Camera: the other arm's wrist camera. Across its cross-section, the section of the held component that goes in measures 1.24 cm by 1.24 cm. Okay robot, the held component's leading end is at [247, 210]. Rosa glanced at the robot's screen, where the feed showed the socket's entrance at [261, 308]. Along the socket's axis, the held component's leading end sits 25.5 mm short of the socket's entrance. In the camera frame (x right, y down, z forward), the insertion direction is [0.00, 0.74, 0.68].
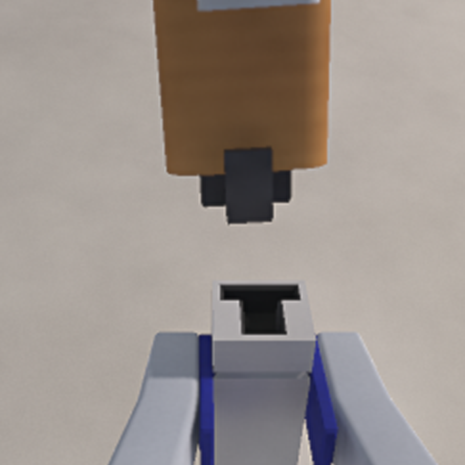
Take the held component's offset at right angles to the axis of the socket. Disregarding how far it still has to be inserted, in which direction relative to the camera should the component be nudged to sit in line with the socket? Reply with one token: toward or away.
away
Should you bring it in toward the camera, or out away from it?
Out away from it
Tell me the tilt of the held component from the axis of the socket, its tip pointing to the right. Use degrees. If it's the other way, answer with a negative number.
4.9
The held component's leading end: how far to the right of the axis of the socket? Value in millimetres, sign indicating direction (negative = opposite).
-3
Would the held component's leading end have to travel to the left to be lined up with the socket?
no
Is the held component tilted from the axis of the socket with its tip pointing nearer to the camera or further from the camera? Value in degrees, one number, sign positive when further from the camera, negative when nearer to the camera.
-14.2
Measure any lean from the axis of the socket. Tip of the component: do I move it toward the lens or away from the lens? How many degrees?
Away from the lens, 14.2°
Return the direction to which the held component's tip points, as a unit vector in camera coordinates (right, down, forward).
[0.06, 0.88, 0.47]
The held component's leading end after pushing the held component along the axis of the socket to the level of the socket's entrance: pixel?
[239, 352]
